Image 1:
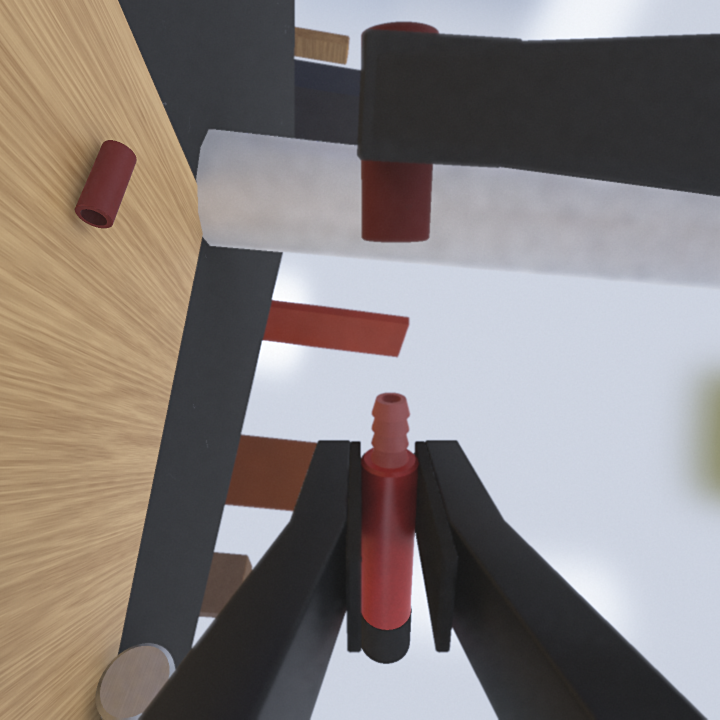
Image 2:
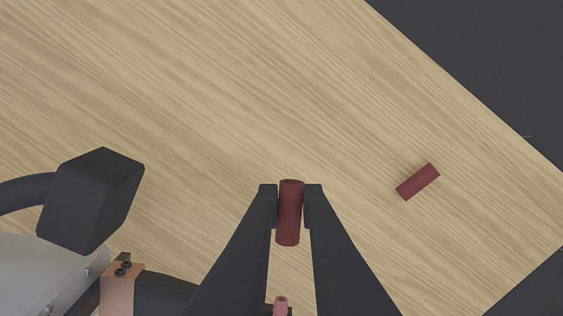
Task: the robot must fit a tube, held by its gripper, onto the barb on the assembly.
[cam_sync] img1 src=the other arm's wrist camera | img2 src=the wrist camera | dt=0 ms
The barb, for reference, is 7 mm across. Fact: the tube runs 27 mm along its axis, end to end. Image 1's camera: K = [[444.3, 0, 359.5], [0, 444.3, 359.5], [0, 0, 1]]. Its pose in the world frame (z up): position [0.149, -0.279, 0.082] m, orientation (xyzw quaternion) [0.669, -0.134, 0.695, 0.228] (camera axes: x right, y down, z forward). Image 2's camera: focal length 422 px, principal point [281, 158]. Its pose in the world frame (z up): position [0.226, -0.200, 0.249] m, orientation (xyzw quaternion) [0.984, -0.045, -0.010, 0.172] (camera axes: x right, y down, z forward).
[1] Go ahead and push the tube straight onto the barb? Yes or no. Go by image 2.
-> Yes. It's lined up and straight, so guide it straight on.
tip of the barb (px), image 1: [391, 398]
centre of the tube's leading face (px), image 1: [395, 239]
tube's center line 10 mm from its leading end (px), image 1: [396, 170]
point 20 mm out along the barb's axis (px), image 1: [394, 286]
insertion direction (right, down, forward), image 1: [0.00, 0.94, 0.34]
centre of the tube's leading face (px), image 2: [286, 241]
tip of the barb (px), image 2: [281, 299]
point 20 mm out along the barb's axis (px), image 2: [285, 257]
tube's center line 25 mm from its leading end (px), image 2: [291, 186]
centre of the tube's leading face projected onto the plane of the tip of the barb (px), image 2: [281, 299]
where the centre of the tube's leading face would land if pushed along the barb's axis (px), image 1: [391, 398]
